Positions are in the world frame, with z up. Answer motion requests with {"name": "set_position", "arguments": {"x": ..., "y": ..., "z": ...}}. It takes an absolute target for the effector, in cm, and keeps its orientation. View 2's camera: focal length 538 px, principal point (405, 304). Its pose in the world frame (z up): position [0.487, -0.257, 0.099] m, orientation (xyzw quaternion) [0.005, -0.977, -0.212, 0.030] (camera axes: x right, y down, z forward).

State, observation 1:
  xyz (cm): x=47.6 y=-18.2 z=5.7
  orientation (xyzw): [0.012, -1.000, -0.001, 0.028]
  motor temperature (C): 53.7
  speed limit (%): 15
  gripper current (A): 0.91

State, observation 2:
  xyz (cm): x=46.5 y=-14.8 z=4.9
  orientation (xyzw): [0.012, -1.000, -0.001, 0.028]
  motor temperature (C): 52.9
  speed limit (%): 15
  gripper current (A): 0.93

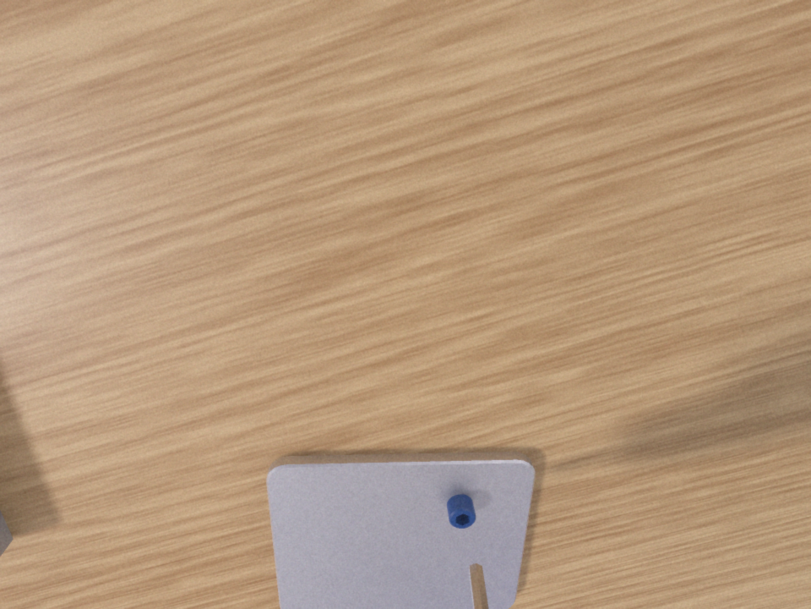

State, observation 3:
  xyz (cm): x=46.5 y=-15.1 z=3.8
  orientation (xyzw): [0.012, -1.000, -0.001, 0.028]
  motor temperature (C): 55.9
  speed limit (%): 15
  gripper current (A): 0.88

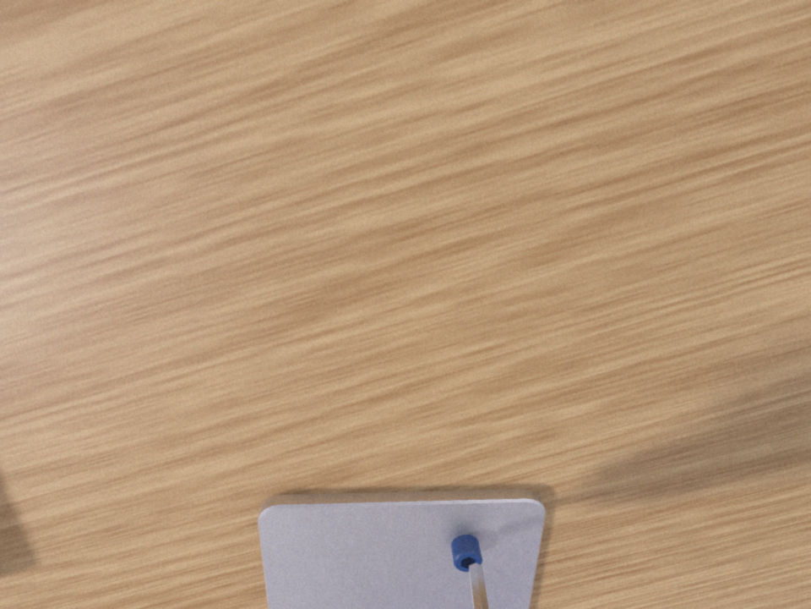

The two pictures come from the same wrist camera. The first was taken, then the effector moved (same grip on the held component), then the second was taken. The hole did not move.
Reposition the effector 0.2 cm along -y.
{"name": "set_position", "arguments": {"x": 46.5, "y": -15.3, "z": 3.8}}

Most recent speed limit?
15%
